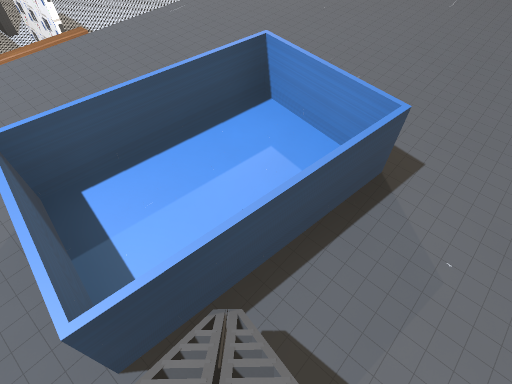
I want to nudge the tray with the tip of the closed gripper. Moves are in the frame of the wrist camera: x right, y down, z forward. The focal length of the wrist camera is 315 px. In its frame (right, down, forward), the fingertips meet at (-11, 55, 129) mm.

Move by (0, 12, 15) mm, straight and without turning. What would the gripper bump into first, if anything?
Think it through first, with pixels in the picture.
Path of the gripper's tip: (228, 326) to (230, 339)
Height above the table: 32 mm to 12 mm
Nothing is in the way.
Answer: Nothing

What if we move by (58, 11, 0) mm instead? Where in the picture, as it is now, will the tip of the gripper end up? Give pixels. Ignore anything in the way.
(369, 352)
